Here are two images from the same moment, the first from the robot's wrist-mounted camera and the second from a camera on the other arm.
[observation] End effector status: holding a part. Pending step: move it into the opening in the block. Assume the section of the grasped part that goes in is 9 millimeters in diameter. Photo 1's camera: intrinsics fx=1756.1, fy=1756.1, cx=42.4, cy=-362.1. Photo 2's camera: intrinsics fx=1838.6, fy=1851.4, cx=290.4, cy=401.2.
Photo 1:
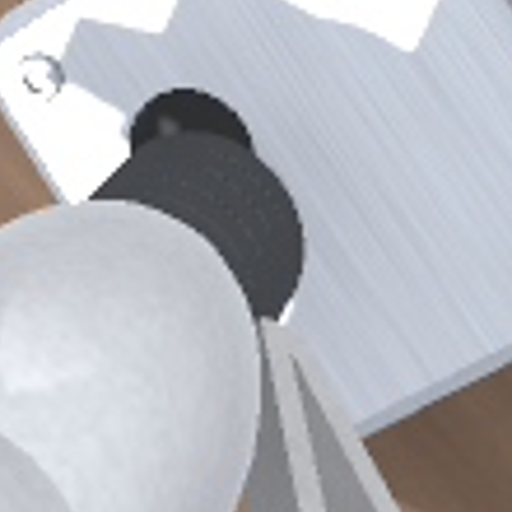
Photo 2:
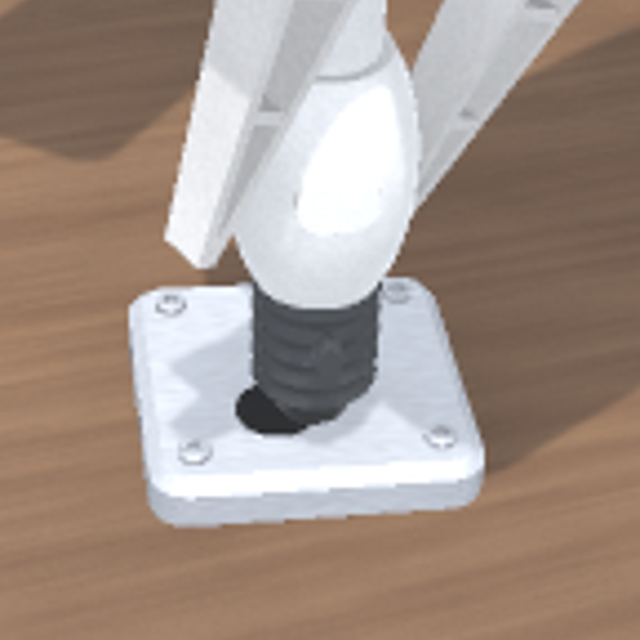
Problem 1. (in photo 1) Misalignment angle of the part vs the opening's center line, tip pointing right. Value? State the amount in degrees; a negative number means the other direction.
1
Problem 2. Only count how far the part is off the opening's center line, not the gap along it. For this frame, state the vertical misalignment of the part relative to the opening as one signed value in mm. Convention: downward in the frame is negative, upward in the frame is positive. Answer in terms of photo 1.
-4 mm
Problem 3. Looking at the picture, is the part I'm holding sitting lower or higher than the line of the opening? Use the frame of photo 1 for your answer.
lower
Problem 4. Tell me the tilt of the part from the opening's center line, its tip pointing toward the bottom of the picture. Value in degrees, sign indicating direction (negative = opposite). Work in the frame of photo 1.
1
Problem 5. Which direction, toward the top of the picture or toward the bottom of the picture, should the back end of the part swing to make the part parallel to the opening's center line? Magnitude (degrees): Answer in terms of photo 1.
down, 1 degree
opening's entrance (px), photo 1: (190, 153)
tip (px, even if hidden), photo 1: (220, 209)
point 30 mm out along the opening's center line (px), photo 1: (62, 324)
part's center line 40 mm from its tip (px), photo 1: (24, 465)
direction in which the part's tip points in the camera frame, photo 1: [0.36, -0.04, 0.93]
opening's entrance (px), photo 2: (276, 409)
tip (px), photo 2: (312, 400)
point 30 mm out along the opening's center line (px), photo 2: (288, 208)
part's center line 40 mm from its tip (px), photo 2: (322, 124)
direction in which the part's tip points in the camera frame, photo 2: [-0.02, 0.74, 0.67]
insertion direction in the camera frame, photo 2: [-0.05, 0.75, 0.66]
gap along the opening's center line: 1 mm
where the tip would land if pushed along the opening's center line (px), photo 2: (312, 407)
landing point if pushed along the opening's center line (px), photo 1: (224, 204)
